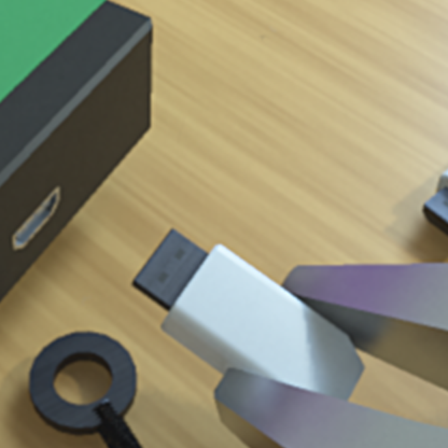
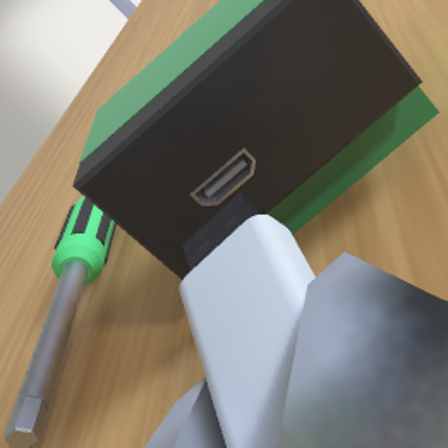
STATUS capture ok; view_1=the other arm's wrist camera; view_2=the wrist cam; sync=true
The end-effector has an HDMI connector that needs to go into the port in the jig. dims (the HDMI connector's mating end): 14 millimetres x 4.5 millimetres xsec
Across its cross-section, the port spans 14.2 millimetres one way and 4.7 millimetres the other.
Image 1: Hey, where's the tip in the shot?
(150, 257)

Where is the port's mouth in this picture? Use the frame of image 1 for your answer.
(36, 220)

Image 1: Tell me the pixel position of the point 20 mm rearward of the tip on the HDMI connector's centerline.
(235, 318)

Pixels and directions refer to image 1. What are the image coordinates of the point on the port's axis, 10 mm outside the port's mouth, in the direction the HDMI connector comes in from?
(76, 241)

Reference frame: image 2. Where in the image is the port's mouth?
(226, 180)

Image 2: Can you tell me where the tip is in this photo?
(219, 223)

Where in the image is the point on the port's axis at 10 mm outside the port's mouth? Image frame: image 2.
(230, 201)

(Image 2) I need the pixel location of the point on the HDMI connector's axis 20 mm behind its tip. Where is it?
(256, 311)

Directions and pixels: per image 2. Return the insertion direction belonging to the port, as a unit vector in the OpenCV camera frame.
[-0.17, -0.32, 0.93]

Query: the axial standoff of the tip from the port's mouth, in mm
27

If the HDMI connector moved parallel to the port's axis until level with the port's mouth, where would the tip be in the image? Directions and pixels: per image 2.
(210, 161)

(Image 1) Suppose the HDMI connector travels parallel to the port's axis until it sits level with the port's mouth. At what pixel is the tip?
(36, 200)

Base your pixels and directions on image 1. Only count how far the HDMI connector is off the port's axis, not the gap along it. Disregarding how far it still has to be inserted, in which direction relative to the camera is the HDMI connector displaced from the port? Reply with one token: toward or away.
toward

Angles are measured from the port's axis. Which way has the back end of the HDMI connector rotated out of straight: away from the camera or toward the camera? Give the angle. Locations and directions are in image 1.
Away from the camera, 15°

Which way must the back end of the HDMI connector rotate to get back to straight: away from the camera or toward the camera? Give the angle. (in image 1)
Toward the camera, 15°

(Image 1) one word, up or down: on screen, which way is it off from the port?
up

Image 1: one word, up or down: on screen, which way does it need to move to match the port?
down

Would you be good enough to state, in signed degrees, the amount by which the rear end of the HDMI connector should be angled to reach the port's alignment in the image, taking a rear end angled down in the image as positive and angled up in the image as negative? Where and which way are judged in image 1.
-9°

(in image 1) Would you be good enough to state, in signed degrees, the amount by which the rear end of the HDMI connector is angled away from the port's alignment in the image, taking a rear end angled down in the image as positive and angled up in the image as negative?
+9°
